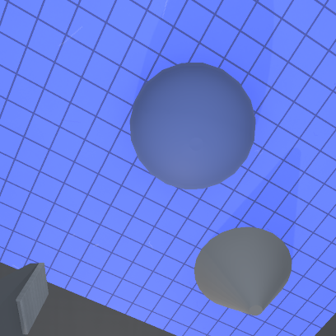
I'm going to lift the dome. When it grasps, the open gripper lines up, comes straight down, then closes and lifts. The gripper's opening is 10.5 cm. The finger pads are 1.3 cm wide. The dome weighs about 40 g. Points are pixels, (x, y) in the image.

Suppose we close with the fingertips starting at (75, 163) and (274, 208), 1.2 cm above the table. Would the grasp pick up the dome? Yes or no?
No
